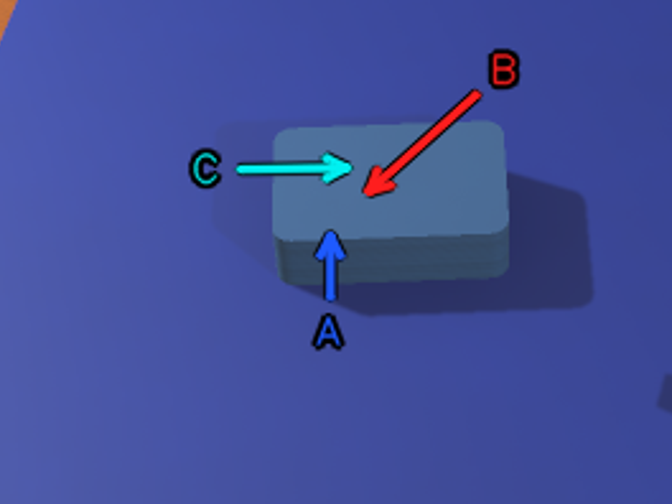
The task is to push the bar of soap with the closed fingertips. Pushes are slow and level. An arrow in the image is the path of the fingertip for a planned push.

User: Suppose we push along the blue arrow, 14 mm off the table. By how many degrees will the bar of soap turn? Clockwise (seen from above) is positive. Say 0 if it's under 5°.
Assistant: 17
